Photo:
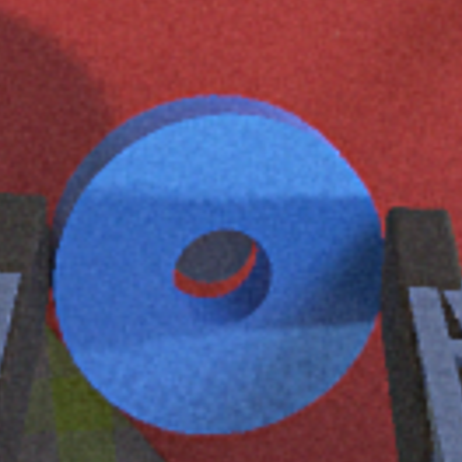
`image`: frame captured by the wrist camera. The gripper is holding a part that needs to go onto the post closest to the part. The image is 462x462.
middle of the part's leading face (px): (208, 252)
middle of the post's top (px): (208, 240)
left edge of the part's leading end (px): (47, 254)
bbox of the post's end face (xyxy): [163, 197, 253, 282]
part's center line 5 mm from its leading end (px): (217, 267)
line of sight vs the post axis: 18°
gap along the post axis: 4.5 mm
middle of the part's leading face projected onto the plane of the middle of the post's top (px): (209, 238)
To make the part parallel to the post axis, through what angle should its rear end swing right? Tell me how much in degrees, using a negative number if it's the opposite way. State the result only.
-11
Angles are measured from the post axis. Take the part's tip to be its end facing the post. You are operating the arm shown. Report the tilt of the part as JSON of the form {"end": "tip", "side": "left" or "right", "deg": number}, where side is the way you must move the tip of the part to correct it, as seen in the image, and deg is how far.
{"end": "tip", "side": "right", "deg": 11}
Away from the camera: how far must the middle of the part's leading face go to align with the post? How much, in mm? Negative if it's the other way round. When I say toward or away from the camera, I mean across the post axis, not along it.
0.2
